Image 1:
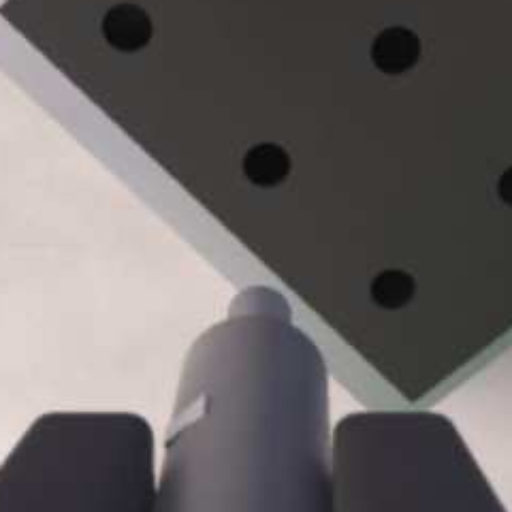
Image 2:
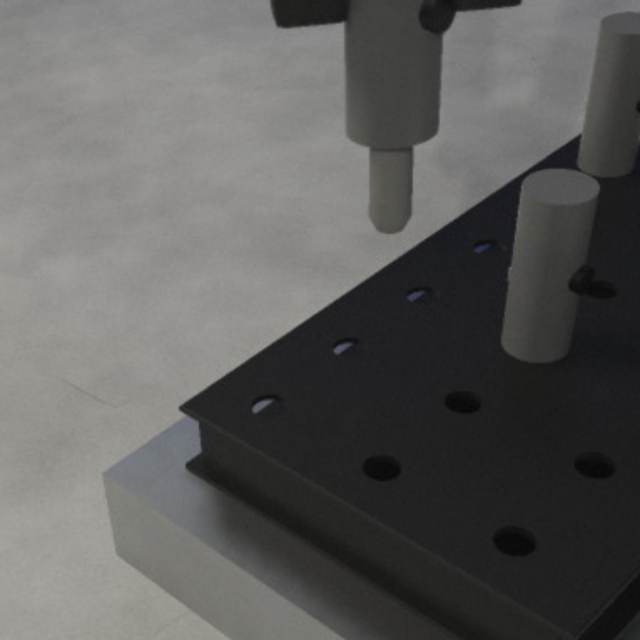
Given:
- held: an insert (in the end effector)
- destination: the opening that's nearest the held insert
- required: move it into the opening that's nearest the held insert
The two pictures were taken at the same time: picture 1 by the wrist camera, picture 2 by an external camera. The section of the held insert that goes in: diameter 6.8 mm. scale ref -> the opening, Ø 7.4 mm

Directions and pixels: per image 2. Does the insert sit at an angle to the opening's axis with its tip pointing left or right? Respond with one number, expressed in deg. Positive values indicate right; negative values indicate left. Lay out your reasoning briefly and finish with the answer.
Tip at (389, 227)
30 mm back along its center line: (393, 41)
If it were straight, that would be at (398, 44)
The difference has a component of 5.4 px left
At about 7.02 px/mm, that's 5.4 / 7.02 = 0.8 mm
Its rear end leans asin(0.8 / 30) = 2° that way, so its tip points right
Answer: 2
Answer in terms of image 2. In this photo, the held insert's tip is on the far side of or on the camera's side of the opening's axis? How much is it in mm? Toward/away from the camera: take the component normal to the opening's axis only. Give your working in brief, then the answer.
Image 2: tip at (389, 227), opening at (382, 467)
Image 1: tip at (260, 305), opening at (266, 165)
Let g be the gap along the axis, d the offset away from image 2's camera, and s the offset to the right in image 2
s ≈ -0.7 mm
In image 2 it looks 39.2 mm out along the axis: 0.74 g + 0.68 d = 39.2
In image 1 it looks 15.3 mm out along the axis: 0.36 g - 0.92 d + 0.13 s = 15.3
Solving: g = 50.3 mm, d = 2.9 mm
Answer: 2.9 mm to the far side
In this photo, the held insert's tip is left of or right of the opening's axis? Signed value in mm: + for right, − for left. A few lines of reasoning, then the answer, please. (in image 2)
Tip at (389, 227), opening at (382, 467)
Gap along the axis ≈ 50.4 mm
Pushed straight in, it lands at (379, 456)
Its miss has a component of 3.7 px left
Scale that way ≈ 5.31 px/mm
Offset = 3.7 / 5.31 = 0.7 mm
Answer: -0.7
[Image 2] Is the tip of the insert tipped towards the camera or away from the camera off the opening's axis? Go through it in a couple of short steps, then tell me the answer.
If it were straight, the insert would be seen about 60° from end-on
It's seen about 62° from end-on
Its rear end leans 62 - 60 = 2° away from the camera, so its tip points towards the camera
Answer: towards
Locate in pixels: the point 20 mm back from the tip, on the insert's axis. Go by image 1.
(252, 399)
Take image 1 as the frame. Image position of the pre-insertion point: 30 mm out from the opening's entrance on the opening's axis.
(264, 251)
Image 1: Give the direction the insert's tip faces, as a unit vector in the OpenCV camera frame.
[0.02, -0.36, 0.93]
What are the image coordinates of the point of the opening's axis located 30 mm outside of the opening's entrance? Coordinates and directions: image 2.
(388, 340)
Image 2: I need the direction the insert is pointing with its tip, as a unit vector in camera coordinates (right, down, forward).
[0.11, 0.77, 0.62]
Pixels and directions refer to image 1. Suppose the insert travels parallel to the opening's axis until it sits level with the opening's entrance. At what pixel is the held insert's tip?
(265, 145)
